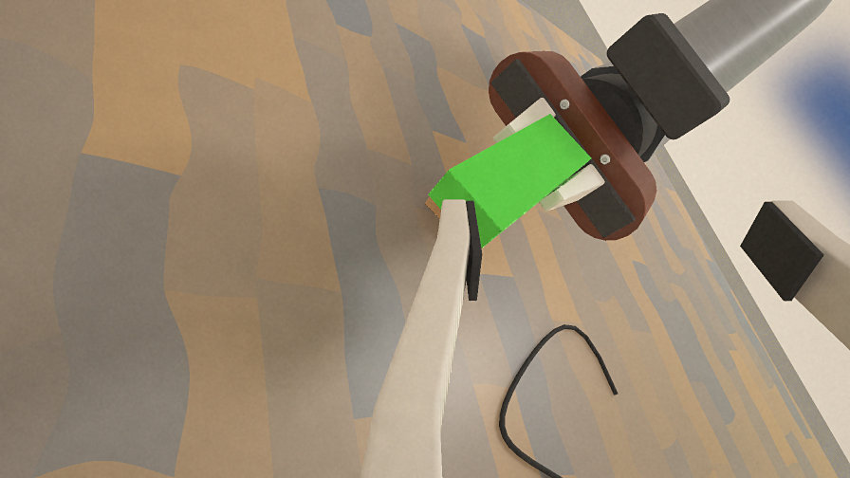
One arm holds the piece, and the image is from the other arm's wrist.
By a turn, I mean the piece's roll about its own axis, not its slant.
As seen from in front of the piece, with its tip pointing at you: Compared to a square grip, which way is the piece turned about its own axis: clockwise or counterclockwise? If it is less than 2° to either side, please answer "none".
counterclockwise
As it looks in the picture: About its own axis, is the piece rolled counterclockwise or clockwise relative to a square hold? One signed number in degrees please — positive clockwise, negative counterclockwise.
-6
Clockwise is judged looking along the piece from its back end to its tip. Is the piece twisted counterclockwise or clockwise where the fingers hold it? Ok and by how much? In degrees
clockwise, 6°
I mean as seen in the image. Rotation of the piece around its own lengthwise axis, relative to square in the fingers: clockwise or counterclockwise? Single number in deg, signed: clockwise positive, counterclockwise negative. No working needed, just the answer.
-6
